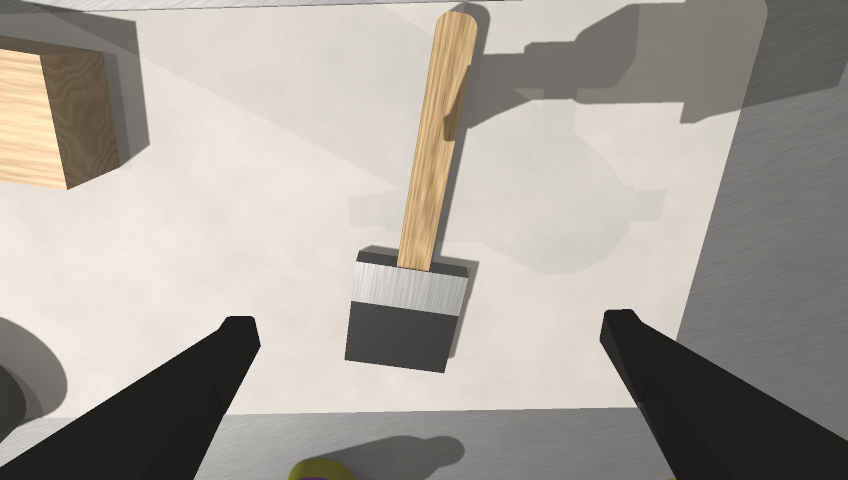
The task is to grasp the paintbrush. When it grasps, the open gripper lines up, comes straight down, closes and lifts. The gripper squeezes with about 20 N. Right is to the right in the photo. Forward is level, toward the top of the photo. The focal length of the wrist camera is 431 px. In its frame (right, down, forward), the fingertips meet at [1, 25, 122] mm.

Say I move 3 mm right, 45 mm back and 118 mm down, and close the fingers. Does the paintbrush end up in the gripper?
Yes.

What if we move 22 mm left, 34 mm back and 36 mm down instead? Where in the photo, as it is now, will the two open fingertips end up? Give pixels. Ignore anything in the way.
[248, 345] and [496, 340]

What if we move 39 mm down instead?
[295, 265] and [561, 260]

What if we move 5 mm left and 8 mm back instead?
[245, 353] and [578, 347]
